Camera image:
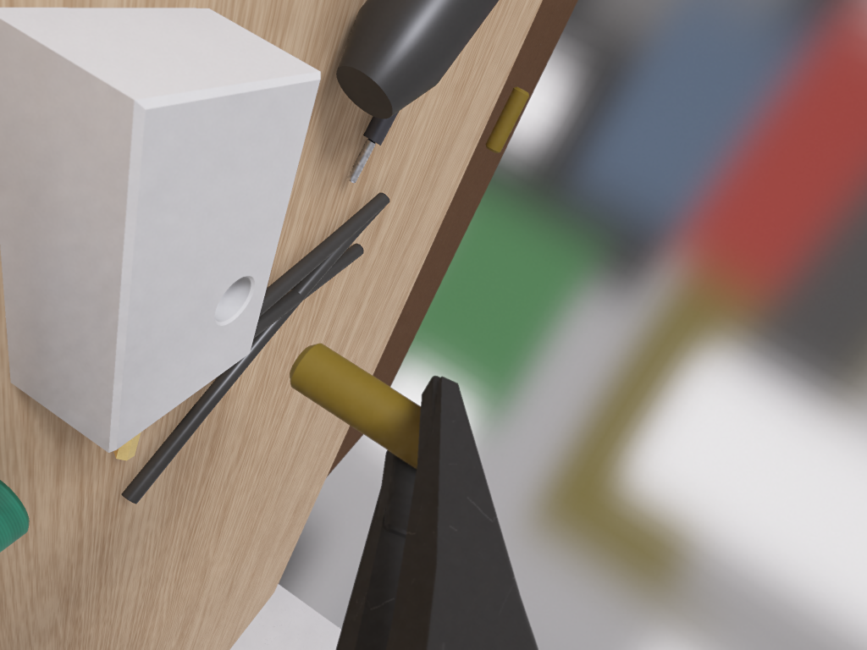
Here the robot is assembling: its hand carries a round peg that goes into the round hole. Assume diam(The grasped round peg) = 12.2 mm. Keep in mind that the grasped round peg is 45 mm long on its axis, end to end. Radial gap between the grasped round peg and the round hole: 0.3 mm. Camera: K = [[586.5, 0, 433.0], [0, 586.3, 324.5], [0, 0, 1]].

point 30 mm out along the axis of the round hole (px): (336, 366)
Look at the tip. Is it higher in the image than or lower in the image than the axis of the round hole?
lower
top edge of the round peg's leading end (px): (312, 345)
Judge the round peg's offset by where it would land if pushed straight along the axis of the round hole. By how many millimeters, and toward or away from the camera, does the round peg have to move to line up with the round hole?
3 mm away from the camera.
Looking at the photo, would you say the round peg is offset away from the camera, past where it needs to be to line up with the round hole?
No
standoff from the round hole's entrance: 23 mm
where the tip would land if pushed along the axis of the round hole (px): (222, 310)
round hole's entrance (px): (235, 300)
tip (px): (301, 361)
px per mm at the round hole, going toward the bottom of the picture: 4.2
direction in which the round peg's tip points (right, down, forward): [-0.85, -0.51, 0.15]
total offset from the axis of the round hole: 4 mm
